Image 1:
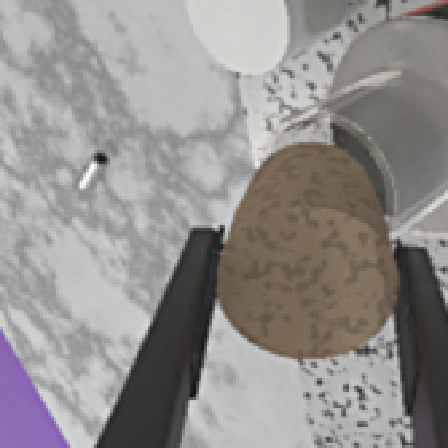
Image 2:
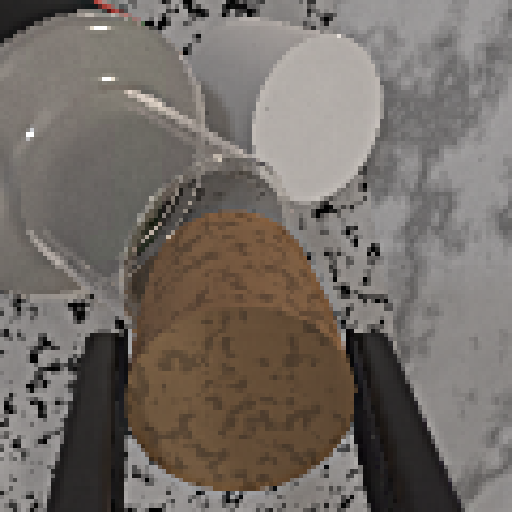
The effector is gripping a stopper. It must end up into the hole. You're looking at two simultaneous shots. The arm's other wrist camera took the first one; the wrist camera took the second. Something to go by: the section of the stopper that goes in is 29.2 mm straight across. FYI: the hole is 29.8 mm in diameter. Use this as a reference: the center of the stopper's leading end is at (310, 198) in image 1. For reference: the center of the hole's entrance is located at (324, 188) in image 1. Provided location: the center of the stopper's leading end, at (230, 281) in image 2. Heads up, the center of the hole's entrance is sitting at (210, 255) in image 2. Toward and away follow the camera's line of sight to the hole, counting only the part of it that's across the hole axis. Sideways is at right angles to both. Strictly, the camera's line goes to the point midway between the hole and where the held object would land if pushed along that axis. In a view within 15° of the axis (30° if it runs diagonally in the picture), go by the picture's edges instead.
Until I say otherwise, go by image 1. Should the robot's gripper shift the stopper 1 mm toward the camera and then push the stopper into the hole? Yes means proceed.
No. That move goes the wrong way. Tilt the stopper's tail end 23° up in the image and 25° away from the camera, pivoting on its leading end. Shift the stopper 1 mm away from the camera. Then push it straight in.
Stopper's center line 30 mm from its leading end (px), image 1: (307, 280)
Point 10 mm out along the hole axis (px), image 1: (297, 205)
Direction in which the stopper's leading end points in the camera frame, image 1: [0.00, -0.48, 0.88]
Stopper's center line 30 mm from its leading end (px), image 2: (239, 395)
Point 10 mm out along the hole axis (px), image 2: (247, 282)
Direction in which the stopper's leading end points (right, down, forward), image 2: [0.00, -0.56, 0.83]
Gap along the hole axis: 7 mm
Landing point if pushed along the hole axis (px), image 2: (204, 262)
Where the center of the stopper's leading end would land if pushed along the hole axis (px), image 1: (329, 186)

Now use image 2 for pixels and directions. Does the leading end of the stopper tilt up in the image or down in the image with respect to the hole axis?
Up

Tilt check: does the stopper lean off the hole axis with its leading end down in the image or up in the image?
Up
